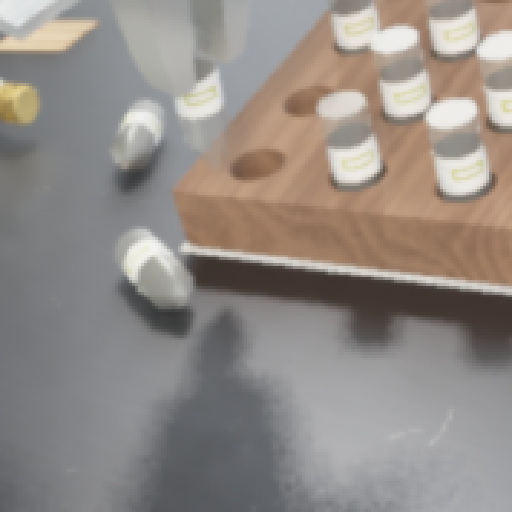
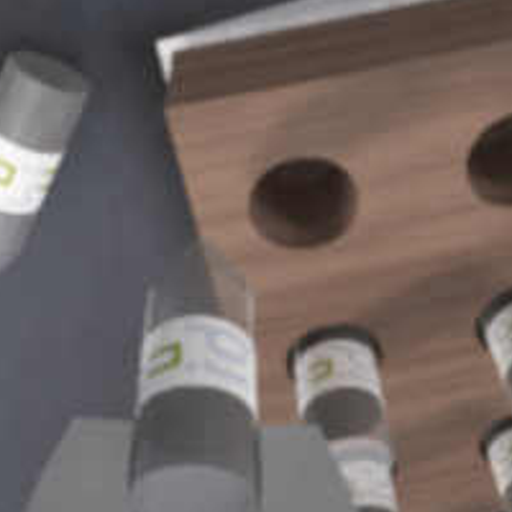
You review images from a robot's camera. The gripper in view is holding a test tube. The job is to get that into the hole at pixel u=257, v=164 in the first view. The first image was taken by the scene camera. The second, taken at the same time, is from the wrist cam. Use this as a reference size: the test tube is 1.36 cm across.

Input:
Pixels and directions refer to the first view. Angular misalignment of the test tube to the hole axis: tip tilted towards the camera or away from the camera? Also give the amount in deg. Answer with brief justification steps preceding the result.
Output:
If it were straight, the test tube would be seen about 59° from end-on
It's seen about 57° from end-on
Its tail end leans 59 - 57 = 2° towards the camera, so its tip points away from the camera
Answer: 2 degrees away
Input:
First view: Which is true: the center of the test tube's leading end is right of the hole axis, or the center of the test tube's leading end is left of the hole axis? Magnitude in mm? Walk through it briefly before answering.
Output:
Tip at (216,166), hole at (257,164)
Gap along the axis ≈ 9.7 mm
Pushed straight in, it lands at (224,193)
Its miss has a component of 39.3 px left
Scale that way ≈ 3.39 px/mm
Offset = 39.3 / 3.39 = 11.6 mm
Answer: 11.6 mm left
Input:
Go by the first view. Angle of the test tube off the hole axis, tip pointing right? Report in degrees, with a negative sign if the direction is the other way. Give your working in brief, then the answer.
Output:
Tip at (216,166)
20 mm back along its center line: (201,109)
If it were straight, that would be at (200,109)
The difference has a component of 1.4 px right
At about 3.51 px/mm, that's 1.4 / 3.51 = 0.4 mm
Its tail end leans asin(0.4 / 20) = 1° that way, so its tip points left
Answer: -1
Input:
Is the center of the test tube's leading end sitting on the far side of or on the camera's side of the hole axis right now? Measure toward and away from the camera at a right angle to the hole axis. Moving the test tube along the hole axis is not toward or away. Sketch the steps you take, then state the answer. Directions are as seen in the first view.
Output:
The first view: tip at (216,166), hole at (257,164)
The second view: tip at (201,245), hole at (304,205)
Let g be the gap along the axis, d the offset away from the first view's camera, and s the offset to the right in the first view
s ≈ -11.6 mm
In the first view it looks 2.8 mm out along the axis: 0.85 g + 0.53 d + 0.01 s = 2.8
In the second view it looks 3.5 mm out along the axis: 0.56 g - 0.52 d + 0.64 s = 3.5
Solving: g = 9.9 mm, d = -10.4 mm
Answer: Camera's side
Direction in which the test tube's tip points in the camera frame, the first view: [0.26, 0.74, 0.62]
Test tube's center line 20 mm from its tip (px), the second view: (198,344)
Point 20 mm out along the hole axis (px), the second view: (317,287)
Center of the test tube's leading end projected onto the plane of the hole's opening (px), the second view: (202,208)
